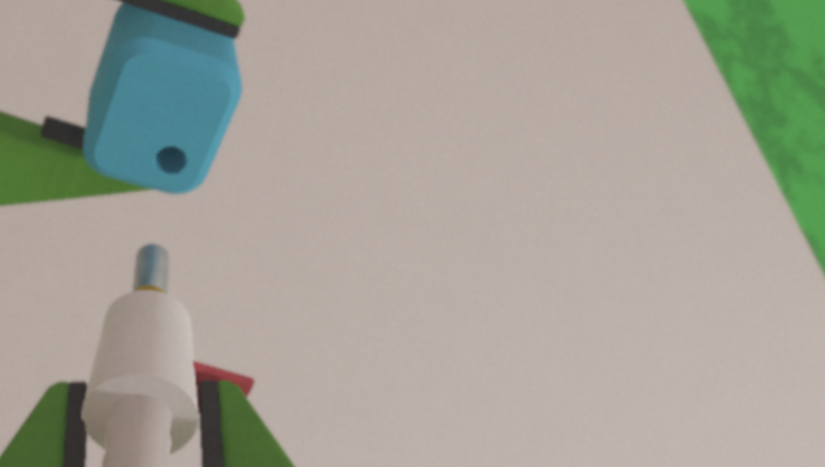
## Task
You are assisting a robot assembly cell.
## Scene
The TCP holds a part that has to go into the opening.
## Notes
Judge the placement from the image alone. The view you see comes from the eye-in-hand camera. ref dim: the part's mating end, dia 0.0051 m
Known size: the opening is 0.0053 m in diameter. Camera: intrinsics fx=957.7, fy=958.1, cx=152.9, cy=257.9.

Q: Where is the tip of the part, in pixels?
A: (152, 257)
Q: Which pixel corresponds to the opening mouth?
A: (170, 160)
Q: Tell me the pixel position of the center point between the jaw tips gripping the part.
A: (143, 390)
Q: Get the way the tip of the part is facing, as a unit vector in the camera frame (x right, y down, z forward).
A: [0.05, -0.57, 0.82]
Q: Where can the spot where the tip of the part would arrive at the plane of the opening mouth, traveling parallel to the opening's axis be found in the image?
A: (152, 172)
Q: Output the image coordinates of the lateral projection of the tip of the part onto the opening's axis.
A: (174, 244)
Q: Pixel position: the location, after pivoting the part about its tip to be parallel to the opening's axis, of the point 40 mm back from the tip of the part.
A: (154, 458)
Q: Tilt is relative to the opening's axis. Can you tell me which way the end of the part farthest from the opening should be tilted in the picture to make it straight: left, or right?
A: Right
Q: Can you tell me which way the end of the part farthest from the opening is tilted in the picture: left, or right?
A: Left
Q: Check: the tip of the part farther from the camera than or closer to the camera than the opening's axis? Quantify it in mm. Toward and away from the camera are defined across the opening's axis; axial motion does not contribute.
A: farther, 2.1 mm
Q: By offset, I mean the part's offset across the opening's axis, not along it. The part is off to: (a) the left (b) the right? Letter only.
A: a
